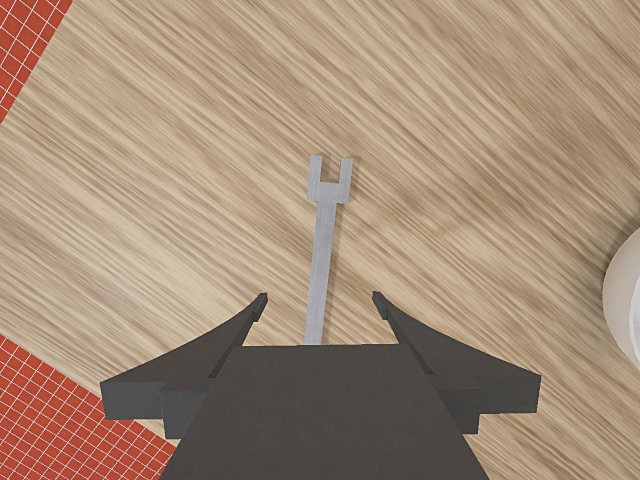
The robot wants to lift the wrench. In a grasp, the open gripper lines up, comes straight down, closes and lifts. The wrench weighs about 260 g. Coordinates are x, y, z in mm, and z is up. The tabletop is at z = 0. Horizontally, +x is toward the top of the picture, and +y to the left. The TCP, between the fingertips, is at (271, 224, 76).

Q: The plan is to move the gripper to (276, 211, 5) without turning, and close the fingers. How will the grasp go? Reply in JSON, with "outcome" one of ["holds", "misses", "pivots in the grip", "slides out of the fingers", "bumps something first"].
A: {"outcome": "holds"}

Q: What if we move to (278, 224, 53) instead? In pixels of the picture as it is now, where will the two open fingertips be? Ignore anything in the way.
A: (273, 274) and (365, 272)

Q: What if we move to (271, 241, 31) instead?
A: (257, 275) and (338, 274)

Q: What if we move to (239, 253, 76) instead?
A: (224, 343) and (326, 342)

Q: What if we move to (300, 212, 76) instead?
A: (286, 250) and (393, 249)

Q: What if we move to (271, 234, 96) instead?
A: (242, 310) and (361, 308)

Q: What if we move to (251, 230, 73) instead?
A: (260, 324) and (360, 323)

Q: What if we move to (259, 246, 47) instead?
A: (246, 297) and (334, 295)

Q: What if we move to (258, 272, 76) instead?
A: (192, 316) and (295, 314)
